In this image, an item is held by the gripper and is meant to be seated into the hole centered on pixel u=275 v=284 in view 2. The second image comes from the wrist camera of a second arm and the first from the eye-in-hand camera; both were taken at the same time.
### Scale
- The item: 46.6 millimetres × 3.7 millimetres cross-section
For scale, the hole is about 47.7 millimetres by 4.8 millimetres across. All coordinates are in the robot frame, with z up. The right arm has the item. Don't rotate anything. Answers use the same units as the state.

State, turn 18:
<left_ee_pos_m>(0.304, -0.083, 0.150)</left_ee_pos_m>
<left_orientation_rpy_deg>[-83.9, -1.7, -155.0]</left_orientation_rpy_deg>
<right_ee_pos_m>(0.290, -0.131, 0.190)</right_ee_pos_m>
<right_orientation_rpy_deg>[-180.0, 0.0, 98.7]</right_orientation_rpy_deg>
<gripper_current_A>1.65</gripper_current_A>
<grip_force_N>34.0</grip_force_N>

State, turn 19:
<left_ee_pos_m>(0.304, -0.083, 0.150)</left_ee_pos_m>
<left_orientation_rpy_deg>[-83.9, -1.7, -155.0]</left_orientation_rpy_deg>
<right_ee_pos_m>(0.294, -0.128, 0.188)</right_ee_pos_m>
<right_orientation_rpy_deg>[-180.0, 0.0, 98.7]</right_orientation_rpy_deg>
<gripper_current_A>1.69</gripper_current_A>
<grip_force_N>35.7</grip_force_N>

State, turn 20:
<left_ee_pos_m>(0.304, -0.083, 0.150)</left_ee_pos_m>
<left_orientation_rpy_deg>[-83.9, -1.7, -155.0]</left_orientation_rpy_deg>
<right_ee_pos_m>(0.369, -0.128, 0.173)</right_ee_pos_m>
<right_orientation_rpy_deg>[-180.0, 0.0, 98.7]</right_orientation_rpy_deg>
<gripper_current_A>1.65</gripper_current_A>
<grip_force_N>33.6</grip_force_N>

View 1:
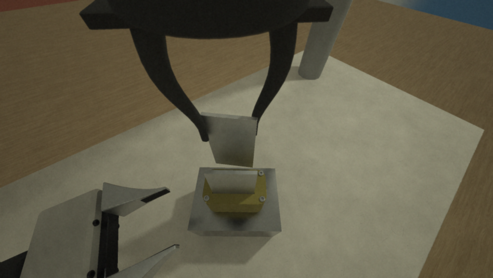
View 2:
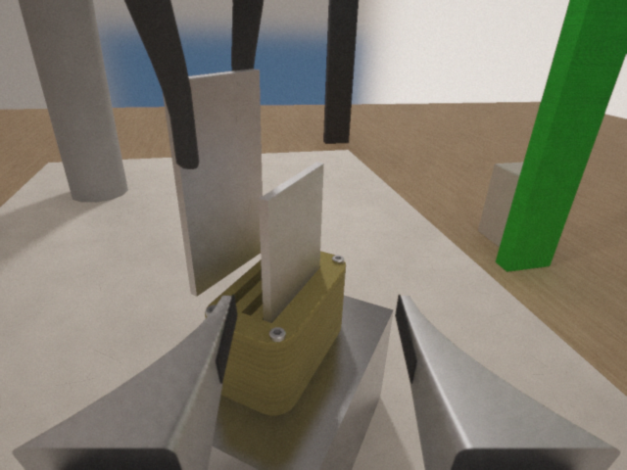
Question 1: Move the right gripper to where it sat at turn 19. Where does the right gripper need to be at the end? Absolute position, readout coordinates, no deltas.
(0.294, -0.128, 0.188)
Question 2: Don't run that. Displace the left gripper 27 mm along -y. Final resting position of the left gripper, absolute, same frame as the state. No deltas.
(0.304, -0.110, 0.150)
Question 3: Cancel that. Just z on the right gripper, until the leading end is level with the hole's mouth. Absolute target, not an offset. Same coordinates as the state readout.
(0.369, -0.128, 0.173)
